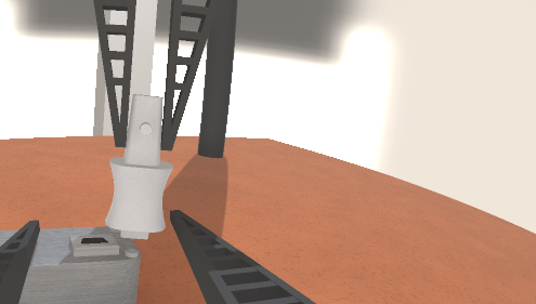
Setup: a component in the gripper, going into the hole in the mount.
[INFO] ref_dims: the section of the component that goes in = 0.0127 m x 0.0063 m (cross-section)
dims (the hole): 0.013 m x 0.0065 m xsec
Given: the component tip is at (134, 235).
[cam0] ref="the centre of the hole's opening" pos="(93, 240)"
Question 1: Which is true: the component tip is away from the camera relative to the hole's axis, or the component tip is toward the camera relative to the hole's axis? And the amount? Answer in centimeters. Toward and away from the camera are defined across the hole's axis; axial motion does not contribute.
0.01 cm away

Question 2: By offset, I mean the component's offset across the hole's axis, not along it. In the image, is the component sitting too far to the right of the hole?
Yes

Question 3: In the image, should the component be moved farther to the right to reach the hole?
No

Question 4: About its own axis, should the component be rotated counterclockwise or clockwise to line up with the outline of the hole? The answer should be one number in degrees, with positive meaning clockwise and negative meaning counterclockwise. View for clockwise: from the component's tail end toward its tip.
-15.7

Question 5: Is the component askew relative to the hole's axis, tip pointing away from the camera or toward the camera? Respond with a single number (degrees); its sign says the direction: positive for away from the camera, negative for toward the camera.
+1.4

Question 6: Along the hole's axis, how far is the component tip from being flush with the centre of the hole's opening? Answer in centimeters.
0.36 cm

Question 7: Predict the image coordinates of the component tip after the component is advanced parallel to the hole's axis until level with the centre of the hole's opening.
(133, 242)
